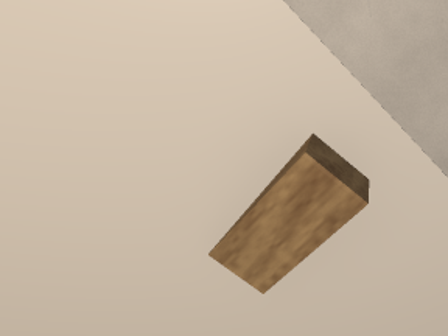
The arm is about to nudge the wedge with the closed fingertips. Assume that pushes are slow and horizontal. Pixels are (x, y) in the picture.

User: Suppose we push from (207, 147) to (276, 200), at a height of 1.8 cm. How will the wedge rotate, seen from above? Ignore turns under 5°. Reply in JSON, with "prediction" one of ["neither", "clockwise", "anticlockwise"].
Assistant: {"prediction": "neither"}
